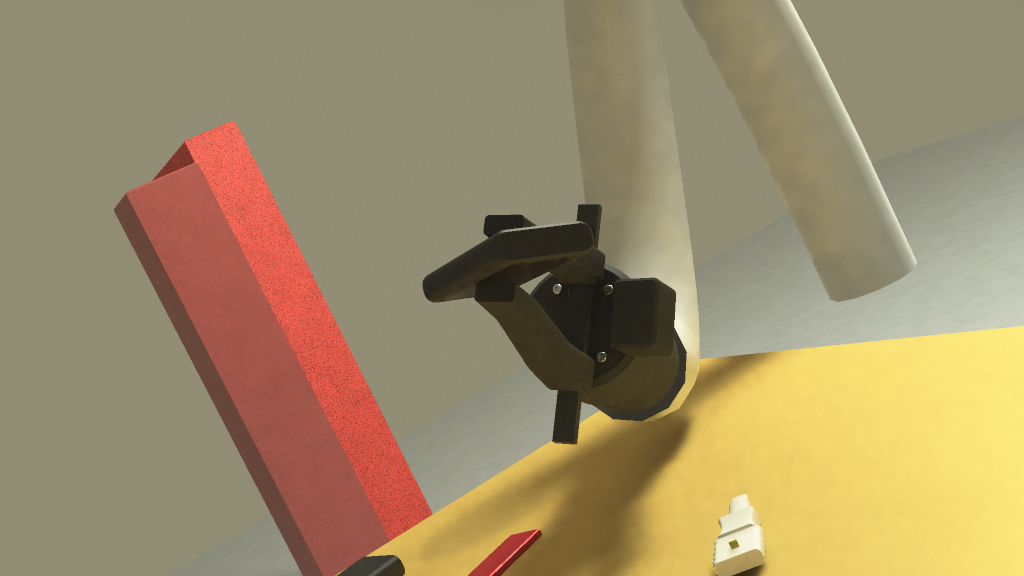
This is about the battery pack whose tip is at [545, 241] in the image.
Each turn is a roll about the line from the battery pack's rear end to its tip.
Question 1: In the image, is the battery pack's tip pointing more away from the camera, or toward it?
Toward
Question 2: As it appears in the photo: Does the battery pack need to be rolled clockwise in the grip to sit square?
Yes
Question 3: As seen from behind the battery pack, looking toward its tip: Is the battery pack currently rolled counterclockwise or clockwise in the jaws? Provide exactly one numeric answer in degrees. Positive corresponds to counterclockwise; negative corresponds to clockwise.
-20
